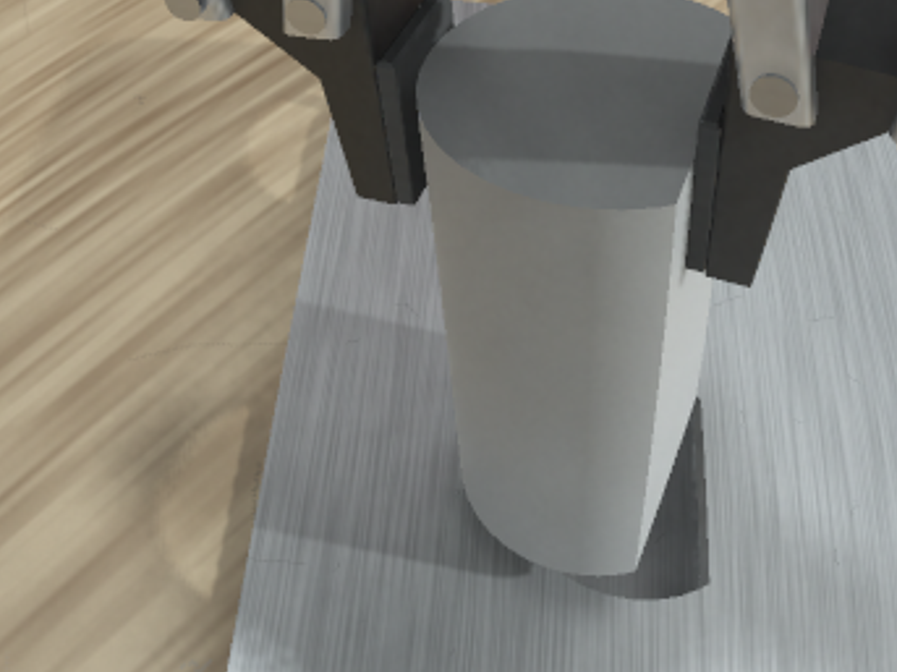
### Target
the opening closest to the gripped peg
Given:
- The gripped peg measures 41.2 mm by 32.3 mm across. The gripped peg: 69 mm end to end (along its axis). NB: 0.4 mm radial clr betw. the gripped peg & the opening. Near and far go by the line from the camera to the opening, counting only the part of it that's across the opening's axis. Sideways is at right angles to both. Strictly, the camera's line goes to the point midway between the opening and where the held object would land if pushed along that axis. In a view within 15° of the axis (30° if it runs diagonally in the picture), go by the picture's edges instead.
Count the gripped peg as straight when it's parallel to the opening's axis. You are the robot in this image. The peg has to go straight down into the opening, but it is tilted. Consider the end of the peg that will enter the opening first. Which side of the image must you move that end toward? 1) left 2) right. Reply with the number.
1
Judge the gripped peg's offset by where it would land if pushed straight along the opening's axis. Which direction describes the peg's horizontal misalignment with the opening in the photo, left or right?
Left
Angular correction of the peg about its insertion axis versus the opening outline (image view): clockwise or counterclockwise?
counterclockwise
